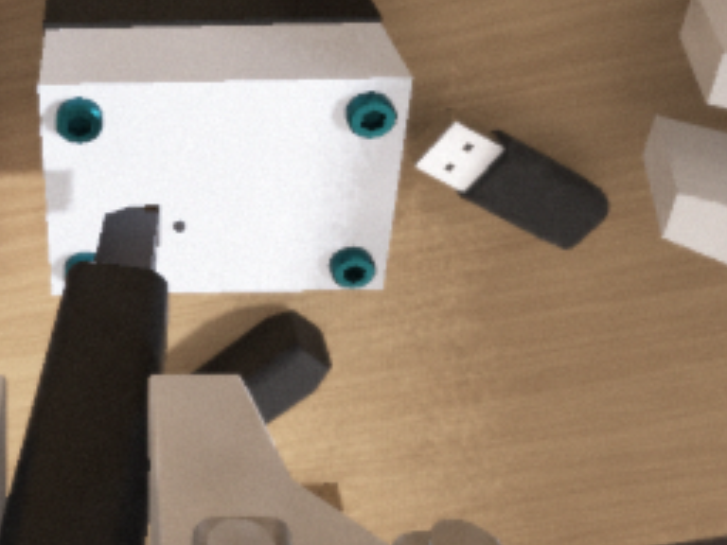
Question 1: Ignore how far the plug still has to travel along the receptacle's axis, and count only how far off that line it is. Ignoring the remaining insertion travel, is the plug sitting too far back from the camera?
No.

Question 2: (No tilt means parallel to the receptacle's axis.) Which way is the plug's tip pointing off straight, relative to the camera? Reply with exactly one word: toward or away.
away

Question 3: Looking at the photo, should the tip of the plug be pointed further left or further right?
It should be pointed further left.

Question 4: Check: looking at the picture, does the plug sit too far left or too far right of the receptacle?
Too far left

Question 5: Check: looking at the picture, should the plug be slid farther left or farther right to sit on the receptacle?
Farther right
